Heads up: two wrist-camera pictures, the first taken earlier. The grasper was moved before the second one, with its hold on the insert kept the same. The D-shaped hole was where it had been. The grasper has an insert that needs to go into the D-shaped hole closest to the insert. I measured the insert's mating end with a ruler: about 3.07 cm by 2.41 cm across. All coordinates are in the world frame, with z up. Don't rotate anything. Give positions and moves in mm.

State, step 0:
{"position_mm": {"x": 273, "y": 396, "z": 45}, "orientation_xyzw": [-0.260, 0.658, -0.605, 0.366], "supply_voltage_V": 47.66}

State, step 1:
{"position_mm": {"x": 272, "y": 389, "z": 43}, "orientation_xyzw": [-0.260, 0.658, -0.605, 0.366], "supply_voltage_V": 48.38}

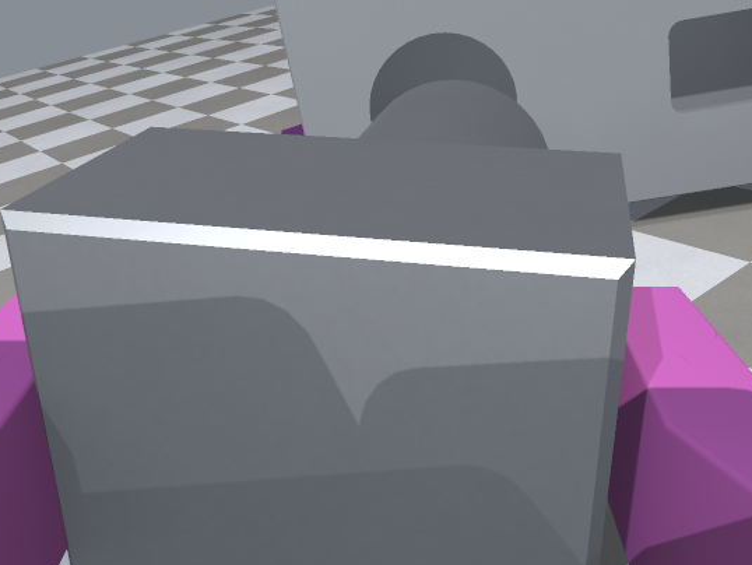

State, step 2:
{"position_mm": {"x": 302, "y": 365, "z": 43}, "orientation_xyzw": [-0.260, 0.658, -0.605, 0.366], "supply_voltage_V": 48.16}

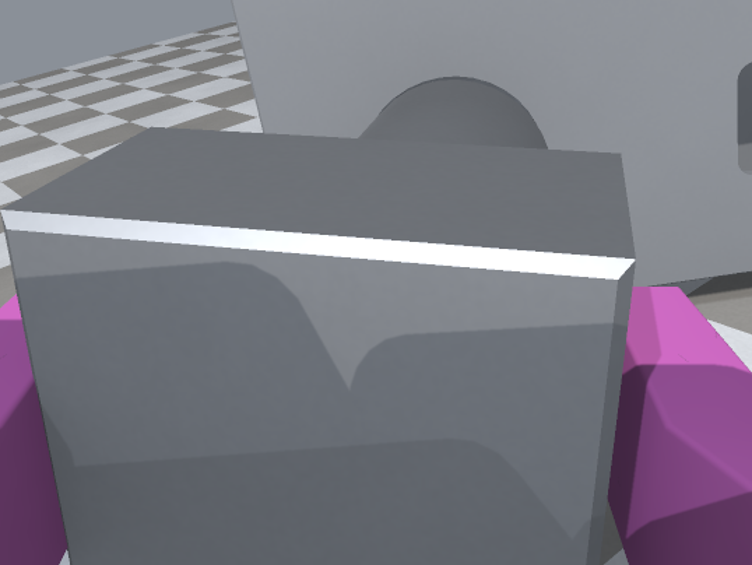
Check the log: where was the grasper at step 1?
{"x": 272, "y": 389, "z": 43}

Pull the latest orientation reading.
[-0.260, 0.658, -0.605, 0.366]

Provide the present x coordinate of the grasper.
302
